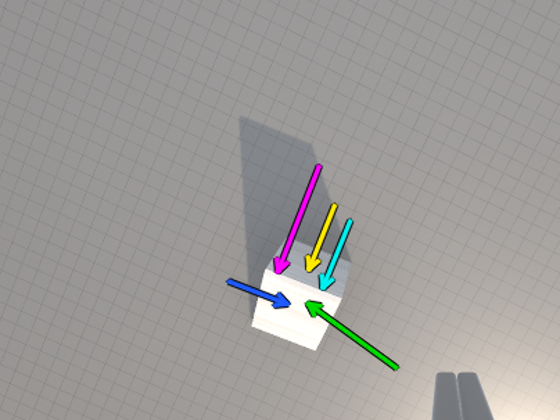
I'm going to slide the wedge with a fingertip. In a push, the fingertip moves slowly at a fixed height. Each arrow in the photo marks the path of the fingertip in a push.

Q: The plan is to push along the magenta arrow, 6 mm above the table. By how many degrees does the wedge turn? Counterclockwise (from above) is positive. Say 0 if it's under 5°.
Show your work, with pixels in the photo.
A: The push goes from [319, 166] to [277, 271].
In the photo, it goes mostly down.
The center of mass is at [301, 292]. Projected to the push's height, it's at [305, 284].
The push's line passes left of the center of mass.
Pushing down, left of the center of mass, turns it counterclockwise.
Answer: 39
